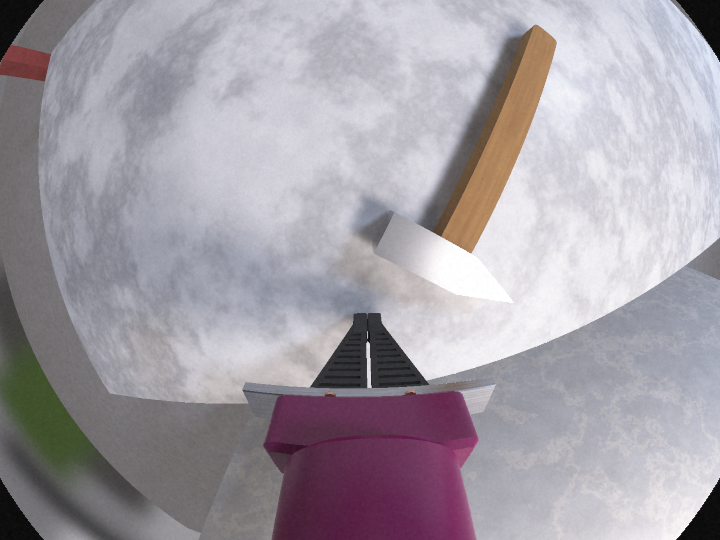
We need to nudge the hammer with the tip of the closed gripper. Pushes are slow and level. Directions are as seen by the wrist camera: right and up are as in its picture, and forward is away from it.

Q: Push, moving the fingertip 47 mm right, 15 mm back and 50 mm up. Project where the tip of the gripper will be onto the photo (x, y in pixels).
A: (440, 244)

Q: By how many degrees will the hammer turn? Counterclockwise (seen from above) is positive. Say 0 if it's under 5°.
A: 0
